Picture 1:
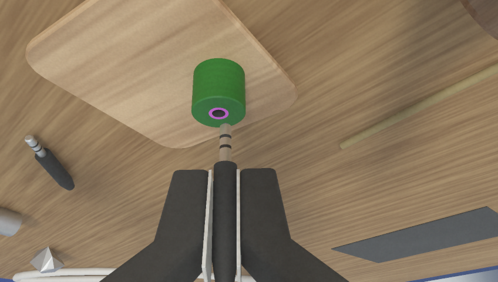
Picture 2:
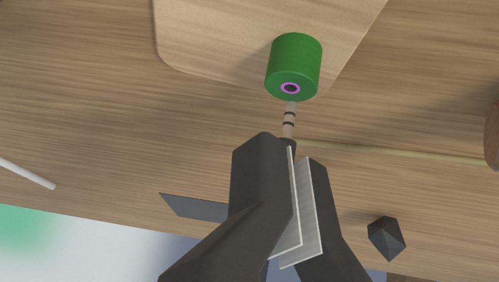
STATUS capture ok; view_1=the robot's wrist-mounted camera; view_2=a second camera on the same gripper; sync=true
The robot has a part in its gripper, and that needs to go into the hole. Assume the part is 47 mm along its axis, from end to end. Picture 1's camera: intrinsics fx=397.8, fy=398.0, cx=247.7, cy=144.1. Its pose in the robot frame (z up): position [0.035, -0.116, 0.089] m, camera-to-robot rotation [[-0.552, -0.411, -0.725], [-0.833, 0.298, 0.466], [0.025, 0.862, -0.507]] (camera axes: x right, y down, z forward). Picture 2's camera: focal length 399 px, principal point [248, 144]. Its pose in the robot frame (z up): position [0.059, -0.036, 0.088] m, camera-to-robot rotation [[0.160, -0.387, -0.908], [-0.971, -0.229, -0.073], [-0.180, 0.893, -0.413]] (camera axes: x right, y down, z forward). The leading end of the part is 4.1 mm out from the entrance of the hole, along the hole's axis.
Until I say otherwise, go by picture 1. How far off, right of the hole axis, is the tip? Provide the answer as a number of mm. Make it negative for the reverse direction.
2

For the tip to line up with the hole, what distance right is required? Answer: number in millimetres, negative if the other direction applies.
-2

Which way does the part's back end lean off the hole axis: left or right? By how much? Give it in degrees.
0°

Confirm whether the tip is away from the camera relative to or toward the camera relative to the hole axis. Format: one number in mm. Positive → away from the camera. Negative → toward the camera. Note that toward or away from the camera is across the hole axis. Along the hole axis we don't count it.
0

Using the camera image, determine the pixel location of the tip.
[225, 125]

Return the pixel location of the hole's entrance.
[218, 113]

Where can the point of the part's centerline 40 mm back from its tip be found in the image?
[224, 257]

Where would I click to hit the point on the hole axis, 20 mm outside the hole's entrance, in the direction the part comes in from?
[217, 171]

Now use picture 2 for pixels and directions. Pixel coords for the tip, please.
[291, 102]

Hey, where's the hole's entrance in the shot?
[290, 88]

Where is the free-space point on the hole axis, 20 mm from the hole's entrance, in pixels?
[281, 145]

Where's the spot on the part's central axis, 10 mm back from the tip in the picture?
[287, 130]

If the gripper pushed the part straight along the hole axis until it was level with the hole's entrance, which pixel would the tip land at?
[293, 91]

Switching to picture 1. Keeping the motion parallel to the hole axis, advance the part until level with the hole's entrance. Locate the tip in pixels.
[225, 114]
